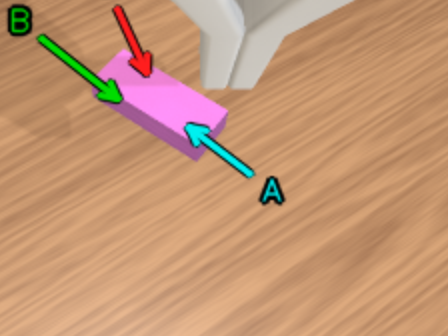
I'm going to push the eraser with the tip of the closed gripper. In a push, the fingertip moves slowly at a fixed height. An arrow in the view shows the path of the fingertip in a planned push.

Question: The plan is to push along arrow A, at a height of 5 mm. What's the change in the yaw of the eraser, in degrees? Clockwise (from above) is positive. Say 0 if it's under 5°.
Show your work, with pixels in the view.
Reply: The push goes from (250, 174) to (189, 127).
In the view, it goes mostly left.
The center of mass is at (158, 103).
The push's line passes through the center of mass.
Pushing left, through the center of mass, slides it with almost no turn.
Answer: 0
